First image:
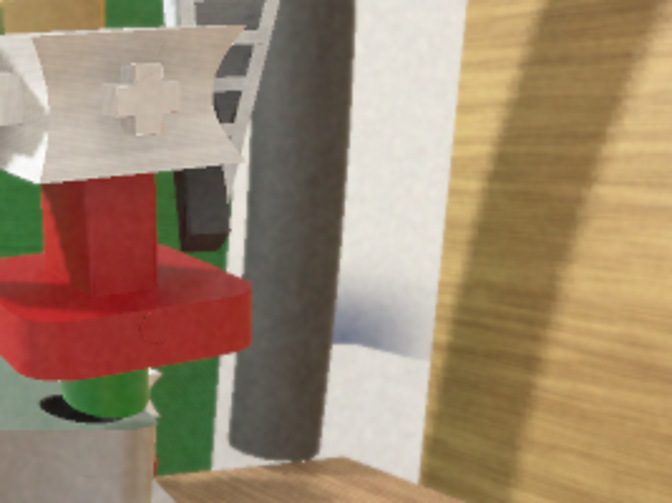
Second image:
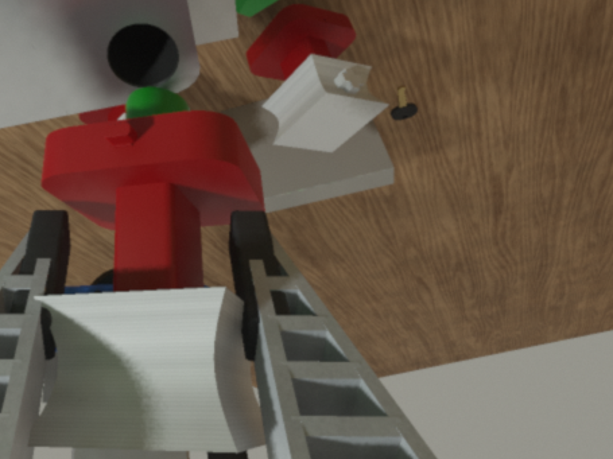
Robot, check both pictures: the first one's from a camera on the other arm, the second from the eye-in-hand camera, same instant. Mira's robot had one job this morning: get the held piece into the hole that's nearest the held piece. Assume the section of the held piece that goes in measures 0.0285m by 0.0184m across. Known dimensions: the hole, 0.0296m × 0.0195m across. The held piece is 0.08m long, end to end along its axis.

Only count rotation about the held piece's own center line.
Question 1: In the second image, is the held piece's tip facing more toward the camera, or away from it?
Away

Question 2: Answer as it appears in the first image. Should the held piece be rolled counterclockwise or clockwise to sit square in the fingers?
Clockwise
